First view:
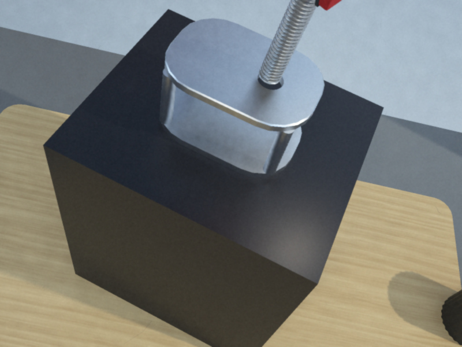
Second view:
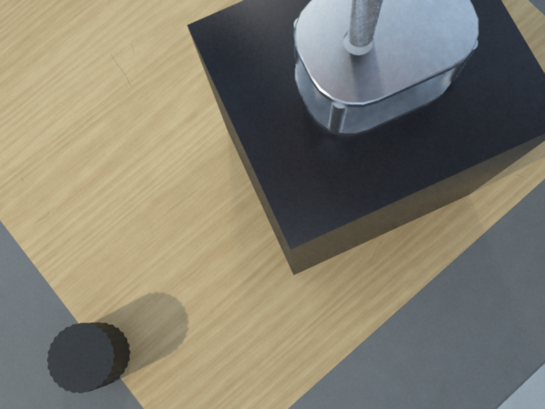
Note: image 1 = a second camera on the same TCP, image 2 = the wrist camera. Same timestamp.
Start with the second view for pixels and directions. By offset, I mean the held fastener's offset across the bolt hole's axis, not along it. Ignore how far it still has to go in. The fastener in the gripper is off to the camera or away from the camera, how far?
Away from the camera, 1.0 mm.
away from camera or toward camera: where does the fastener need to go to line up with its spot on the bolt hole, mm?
toward camera, 1.0 mm
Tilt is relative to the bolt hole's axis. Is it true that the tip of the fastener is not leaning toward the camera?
Yes
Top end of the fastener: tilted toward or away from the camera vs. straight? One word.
toward
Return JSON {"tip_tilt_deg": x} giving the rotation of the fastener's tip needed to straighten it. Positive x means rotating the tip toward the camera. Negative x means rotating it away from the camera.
{"tip_tilt_deg": 7}
